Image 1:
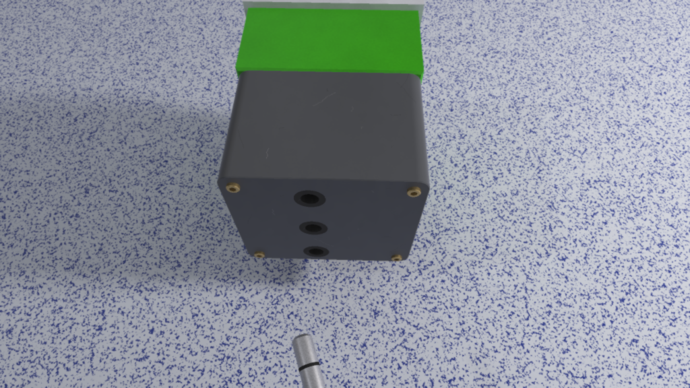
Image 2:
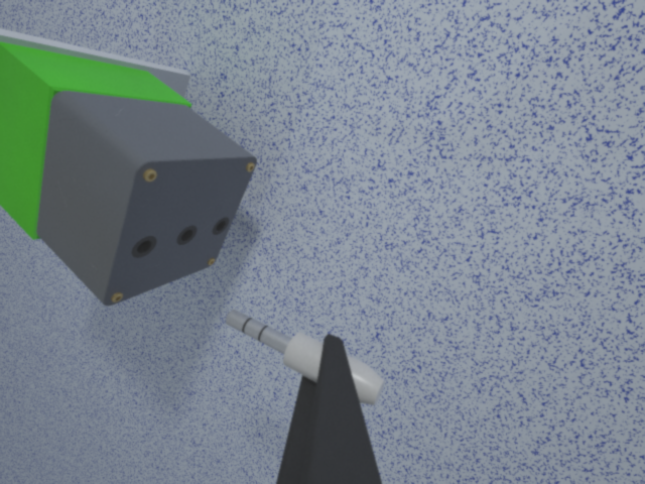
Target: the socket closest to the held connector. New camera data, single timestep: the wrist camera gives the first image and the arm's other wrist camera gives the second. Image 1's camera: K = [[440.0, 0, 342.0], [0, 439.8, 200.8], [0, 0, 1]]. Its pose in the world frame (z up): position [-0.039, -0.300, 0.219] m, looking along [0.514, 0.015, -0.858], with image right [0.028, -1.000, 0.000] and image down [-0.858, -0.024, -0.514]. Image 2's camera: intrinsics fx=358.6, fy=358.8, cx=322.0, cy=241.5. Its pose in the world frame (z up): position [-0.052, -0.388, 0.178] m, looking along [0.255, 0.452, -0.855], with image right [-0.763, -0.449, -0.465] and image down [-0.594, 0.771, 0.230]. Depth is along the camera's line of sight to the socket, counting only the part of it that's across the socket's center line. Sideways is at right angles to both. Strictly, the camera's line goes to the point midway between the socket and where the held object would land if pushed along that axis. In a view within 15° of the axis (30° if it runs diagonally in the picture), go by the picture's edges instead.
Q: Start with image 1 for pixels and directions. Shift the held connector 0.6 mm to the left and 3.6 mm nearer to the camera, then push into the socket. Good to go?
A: Not yet. Tilt the held connector's rear end 19° to the left and 2° further from the camera, pivoting on its leading end. Then make that move, and slide it straight in.
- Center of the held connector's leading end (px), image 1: (301, 336)
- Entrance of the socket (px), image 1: (309, 198)
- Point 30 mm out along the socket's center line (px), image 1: (303, 279)
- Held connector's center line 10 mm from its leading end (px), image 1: (309, 369)
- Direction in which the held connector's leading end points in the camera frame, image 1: [-0.30, -0.81, 0.50]
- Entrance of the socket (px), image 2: (144, 246)
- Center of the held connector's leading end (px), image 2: (229, 316)
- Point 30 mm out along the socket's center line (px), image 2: (192, 292)
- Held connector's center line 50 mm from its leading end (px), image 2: (342, 374)
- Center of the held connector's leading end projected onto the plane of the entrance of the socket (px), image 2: (152, 244)
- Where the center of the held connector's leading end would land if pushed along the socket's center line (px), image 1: (311, 204)
